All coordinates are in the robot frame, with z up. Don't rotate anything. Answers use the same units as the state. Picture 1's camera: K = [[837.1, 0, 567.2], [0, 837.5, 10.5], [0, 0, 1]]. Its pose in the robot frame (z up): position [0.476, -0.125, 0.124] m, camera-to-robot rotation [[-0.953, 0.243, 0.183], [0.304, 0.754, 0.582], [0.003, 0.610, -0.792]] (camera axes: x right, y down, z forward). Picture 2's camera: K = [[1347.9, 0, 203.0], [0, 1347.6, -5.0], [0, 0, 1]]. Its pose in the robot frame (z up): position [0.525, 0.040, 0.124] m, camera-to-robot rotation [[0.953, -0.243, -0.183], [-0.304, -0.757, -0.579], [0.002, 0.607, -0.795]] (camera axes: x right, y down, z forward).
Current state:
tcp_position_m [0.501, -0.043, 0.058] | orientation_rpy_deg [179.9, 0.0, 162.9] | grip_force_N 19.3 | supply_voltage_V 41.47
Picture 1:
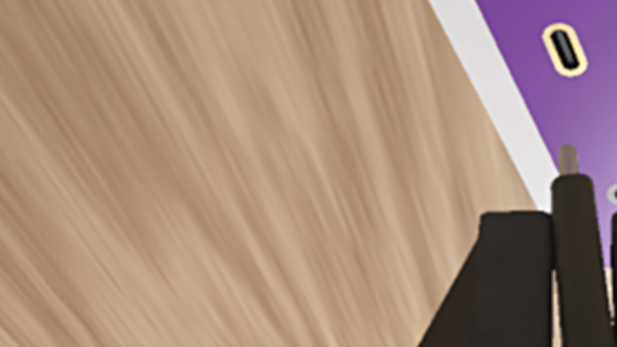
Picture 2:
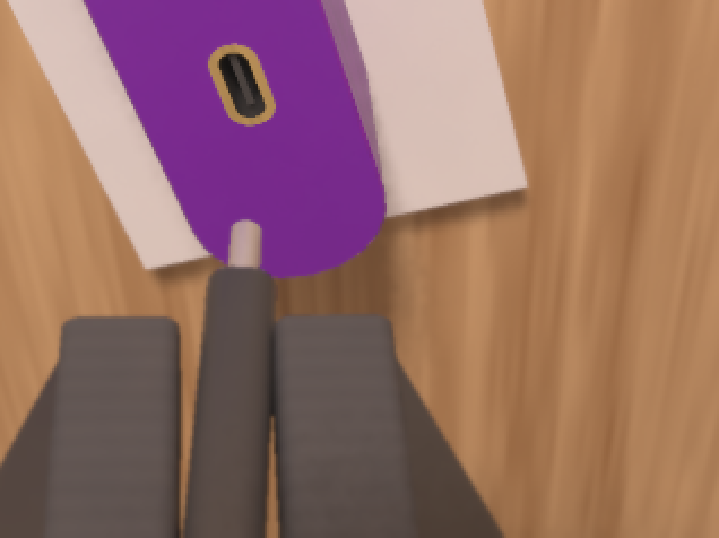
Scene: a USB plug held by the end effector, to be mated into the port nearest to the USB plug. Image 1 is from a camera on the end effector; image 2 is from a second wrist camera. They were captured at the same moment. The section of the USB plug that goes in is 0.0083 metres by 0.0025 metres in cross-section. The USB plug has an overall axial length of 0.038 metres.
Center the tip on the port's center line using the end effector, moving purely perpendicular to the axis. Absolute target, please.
[0.501, -0.044, 0.058]

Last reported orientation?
[179.9, 0.0, 162.9]
